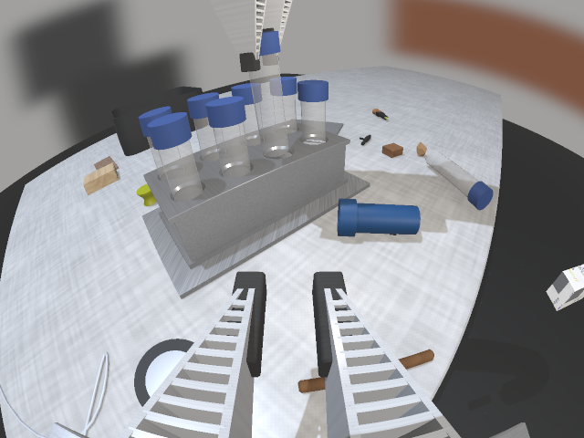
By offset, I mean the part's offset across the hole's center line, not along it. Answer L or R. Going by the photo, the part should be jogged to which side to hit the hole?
R

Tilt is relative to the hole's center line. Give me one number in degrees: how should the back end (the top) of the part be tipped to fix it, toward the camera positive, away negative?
-4.9°

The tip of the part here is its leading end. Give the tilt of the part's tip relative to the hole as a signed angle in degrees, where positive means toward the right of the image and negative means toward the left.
+2.5°

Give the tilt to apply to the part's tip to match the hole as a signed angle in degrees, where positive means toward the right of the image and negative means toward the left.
-2.5°
